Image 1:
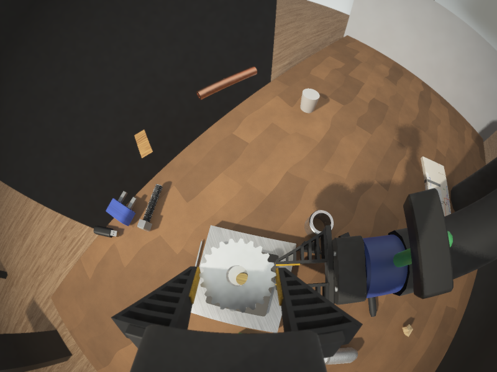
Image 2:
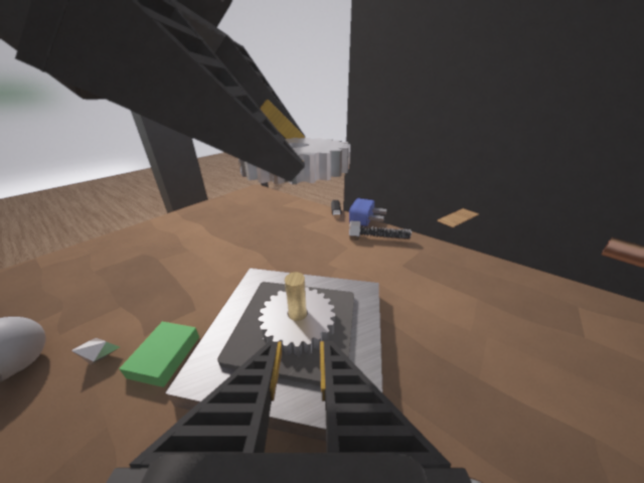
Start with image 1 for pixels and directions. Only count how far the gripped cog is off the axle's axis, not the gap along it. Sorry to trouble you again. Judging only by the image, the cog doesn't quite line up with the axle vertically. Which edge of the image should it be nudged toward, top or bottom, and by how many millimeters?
Bottom, 4 mm

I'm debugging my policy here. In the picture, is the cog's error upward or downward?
Upward

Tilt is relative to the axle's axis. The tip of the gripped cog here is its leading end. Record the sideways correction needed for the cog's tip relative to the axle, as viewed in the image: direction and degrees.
Left, 2°

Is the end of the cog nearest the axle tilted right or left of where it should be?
right
